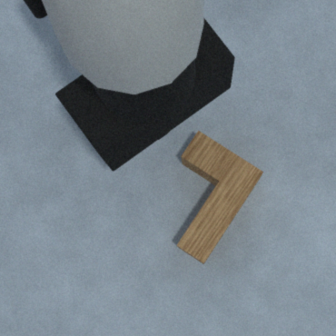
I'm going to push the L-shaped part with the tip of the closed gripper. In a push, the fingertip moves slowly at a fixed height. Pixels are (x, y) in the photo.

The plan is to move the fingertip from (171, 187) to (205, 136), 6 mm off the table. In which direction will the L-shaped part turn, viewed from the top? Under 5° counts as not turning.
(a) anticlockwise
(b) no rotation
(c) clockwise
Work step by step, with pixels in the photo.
In the photo, it goes mostly up.
The center of mass is at (216, 195).
The push's line passes left of the center of mass.
Pushing up, left of the center of mass, turns it clockwise.
Answer: c
